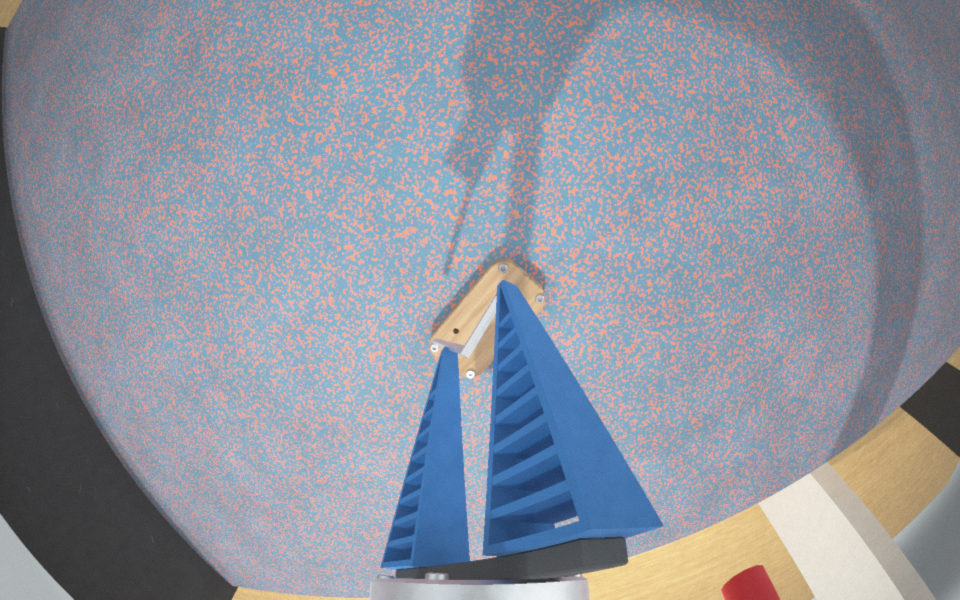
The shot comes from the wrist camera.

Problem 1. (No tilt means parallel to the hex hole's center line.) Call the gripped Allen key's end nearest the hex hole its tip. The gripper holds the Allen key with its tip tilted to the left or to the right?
The tip is tilted to the left.

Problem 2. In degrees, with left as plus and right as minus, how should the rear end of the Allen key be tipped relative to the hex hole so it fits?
+10°

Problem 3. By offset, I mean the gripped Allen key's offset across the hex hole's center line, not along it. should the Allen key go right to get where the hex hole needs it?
yes

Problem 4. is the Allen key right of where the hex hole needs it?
no

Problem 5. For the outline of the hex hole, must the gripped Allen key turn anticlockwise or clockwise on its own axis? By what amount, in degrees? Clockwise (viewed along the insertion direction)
Hard to tell from this view: somewhere between 38 degrees clockwise and 4 degrees anticlockwise. I'd look again from closer, or from another side.

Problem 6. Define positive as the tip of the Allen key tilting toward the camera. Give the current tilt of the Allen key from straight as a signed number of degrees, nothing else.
-26

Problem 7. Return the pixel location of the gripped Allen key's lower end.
(435, 341)

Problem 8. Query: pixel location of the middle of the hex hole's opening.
(455, 331)

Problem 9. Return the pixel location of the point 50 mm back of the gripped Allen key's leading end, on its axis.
(452, 346)

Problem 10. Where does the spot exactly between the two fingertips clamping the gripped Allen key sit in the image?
(475, 321)

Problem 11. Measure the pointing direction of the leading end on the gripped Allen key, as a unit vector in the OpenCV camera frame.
[-0.26, 0.06, 0.96]

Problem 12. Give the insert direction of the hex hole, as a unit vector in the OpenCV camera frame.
[0.04, -0.31, 0.95]

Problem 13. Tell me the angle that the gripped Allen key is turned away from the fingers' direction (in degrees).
50 degrees

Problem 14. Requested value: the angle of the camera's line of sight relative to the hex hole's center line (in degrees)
24 degrees

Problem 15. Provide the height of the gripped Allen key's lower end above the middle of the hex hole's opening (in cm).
2.20 cm

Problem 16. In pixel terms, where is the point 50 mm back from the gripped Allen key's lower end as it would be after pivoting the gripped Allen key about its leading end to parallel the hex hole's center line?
(418, 389)

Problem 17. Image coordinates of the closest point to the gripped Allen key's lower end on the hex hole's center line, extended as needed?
(451, 346)

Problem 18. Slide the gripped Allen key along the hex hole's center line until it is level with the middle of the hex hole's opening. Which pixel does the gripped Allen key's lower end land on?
(440, 326)

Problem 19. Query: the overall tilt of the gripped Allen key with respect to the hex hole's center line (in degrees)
28 degrees
